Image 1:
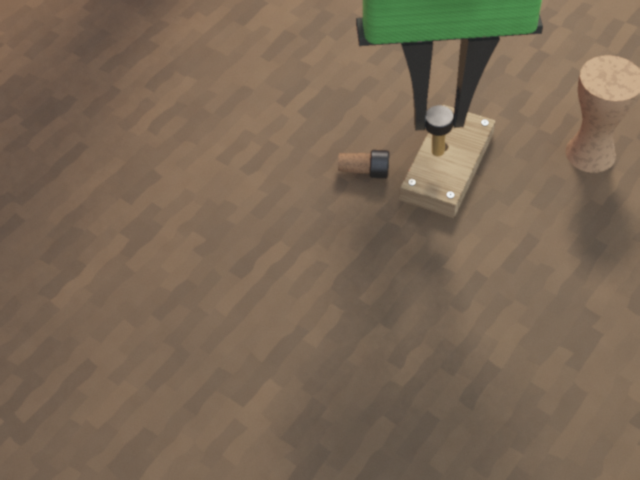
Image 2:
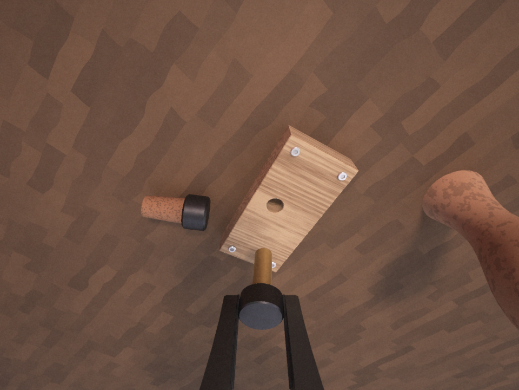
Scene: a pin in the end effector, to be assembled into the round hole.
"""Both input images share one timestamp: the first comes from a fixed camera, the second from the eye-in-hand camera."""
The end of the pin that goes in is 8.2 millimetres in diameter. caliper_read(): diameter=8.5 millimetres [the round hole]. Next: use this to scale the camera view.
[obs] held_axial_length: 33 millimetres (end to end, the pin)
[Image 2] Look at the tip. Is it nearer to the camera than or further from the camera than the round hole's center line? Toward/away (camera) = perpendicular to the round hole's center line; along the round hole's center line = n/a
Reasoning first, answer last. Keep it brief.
Image 2: tip at (263, 254), round hole at (274, 205)
Image 1: tip at (438, 151), round hole at (441, 146)
Let g be the gap along the axis, d the offset away from image 2's camera, and s the offset to the right in image 2
s ≈ -6.7 mm
In image 2 it looks 22.5 mm out along the axis: 0.56 g + 0.83 d + 0.04 s = 22.5
In image 1 it looks -3.1 mm out along the axis: 0.65 g - 0.73 d + 0.21 s = -3.1
Solving: g = 16.0 mm, d = 16.6 mm
Answer: further
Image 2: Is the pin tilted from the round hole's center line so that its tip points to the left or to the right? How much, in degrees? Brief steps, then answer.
Tip at (263, 254)
30 mm back along its center line: (260, 310)
If it were straight, that would be at (264, 310)
The difference has a component of 3.5 px to the left
At about 2.61 px/mm, that's 3.5 / 2.61 = 1.3 mm
Its rear end leans asin(1.3 / 30) = 2° that way, so its tip points to the right
Answer: 2 degrees right
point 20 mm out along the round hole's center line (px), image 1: (443, 125)
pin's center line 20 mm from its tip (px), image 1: (438, 129)
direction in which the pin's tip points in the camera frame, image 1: [0.07, 0.58, 0.81]
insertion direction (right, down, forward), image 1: [0.03, 0.59, 0.81]
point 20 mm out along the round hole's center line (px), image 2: (277, 232)
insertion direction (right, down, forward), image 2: [0.00, -0.53, 0.85]
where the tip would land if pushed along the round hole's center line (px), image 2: (263, 232)
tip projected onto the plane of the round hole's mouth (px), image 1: (436, 167)
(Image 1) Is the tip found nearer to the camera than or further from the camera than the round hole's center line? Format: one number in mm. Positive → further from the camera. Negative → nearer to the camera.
-17.9
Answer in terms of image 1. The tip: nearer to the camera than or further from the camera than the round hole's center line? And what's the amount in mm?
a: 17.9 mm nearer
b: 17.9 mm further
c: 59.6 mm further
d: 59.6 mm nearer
a
